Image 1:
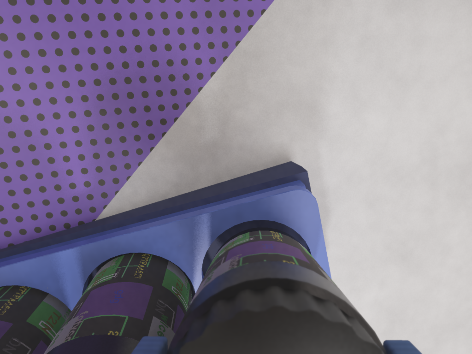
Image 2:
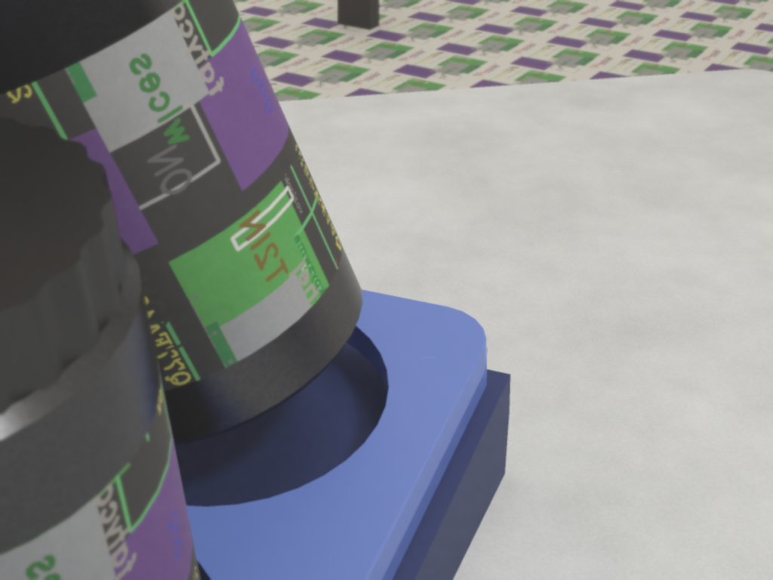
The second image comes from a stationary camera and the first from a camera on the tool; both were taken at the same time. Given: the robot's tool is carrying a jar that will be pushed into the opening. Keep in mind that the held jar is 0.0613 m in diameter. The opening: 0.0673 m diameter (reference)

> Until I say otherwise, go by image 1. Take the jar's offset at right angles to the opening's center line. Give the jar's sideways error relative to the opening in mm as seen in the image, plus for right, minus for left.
+1.3 mm
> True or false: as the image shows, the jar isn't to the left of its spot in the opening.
True
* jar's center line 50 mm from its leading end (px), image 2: (118, 143)
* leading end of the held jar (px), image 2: (228, 351)
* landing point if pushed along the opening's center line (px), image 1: (260, 271)
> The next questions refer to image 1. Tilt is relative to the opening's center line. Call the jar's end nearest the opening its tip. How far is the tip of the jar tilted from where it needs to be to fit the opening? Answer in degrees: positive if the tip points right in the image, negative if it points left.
+3°
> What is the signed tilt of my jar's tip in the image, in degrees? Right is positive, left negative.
3°
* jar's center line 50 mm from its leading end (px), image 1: (267, 322)
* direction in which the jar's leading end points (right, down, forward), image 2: [0.35, 0.80, 0.48]
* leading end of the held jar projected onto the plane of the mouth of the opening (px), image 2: (233, 386)
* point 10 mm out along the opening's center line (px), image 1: (260, 281)
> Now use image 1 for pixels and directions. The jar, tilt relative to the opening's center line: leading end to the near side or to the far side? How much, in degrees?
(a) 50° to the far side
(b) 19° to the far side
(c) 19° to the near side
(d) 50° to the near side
b
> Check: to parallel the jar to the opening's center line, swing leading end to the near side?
yes
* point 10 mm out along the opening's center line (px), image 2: (224, 352)
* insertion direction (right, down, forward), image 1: [-0.07, -0.28, 0.96]
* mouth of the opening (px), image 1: (257, 271)
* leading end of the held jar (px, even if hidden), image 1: (262, 280)
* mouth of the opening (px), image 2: (230, 389)
